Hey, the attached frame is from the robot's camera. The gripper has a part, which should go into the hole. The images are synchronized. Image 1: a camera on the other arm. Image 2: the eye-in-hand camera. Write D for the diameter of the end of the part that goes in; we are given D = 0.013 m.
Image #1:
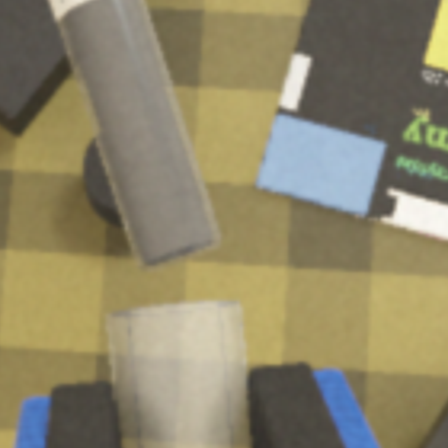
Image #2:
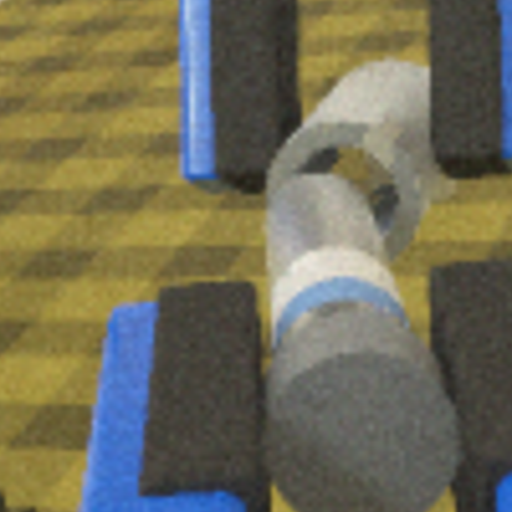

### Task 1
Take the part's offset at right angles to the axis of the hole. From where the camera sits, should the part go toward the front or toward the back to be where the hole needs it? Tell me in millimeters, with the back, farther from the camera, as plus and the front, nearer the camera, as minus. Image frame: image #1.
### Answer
-1.1 mm

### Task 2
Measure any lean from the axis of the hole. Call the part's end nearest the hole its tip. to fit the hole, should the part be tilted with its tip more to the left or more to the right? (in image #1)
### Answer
left

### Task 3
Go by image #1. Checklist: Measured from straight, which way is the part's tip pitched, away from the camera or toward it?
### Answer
The tip is pitched 2° away from the camera.

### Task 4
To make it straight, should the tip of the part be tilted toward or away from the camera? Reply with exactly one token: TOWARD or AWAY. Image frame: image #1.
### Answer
TOWARD

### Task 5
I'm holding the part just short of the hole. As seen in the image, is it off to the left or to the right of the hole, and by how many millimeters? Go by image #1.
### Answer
To the right, 1.9 mm
